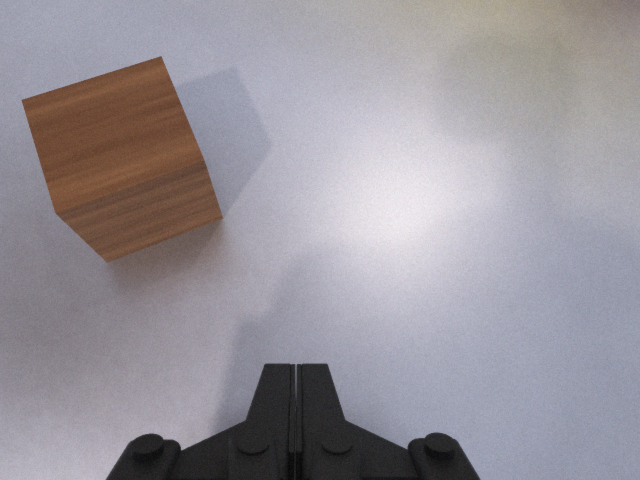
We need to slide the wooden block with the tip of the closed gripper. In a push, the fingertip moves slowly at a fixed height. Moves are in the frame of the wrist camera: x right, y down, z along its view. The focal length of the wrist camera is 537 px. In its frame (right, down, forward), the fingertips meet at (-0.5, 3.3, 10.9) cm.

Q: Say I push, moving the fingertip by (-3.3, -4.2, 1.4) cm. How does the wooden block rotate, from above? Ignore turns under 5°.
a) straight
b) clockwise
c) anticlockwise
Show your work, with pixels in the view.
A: The push goes from (295, 401) to (156, 202).
In the view, it goes mostly up.
The center of mass is at (132, 165). Projected to the push's height, it's at (135, 170).
The push's line passes through the center of mass.
Pushing up, through the center of mass, slides it with almost no turn.
Answer: a
